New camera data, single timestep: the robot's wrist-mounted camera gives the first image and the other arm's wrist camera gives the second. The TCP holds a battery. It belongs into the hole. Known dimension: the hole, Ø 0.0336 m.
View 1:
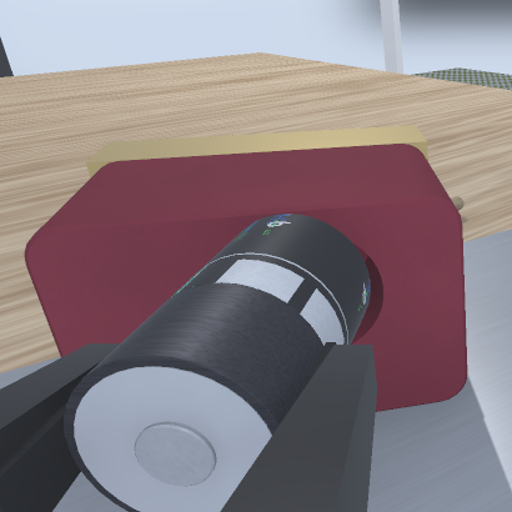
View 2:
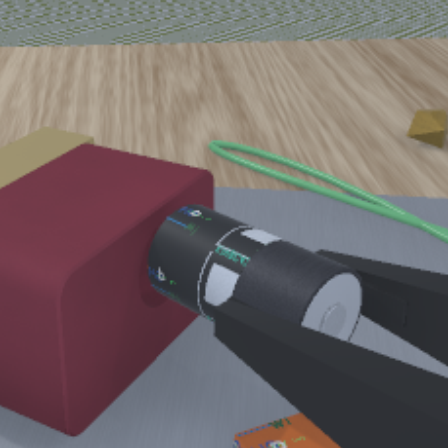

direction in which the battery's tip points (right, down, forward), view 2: [-0.68, -0.31, 0.67]
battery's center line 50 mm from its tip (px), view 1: (209, 408)
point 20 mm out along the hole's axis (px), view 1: (316, 334)
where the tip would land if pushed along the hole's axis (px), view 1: (300, 266)
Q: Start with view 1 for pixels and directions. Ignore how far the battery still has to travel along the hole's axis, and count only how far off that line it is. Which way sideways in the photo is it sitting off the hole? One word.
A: left
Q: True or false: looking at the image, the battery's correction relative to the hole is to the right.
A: True
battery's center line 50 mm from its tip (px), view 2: (300, 306)
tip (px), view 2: (182, 249)
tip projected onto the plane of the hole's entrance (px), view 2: (160, 243)
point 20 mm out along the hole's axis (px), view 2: (215, 276)
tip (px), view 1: (299, 281)
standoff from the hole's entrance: 8.7 mm
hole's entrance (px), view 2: (164, 261)
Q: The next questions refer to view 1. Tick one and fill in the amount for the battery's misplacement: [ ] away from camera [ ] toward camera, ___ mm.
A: Toward camera, 7.9 mm
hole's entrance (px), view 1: (315, 295)
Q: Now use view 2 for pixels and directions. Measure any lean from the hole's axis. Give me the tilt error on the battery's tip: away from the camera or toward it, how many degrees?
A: Away from the camera, 14°
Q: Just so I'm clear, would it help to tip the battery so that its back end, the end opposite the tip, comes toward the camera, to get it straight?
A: No
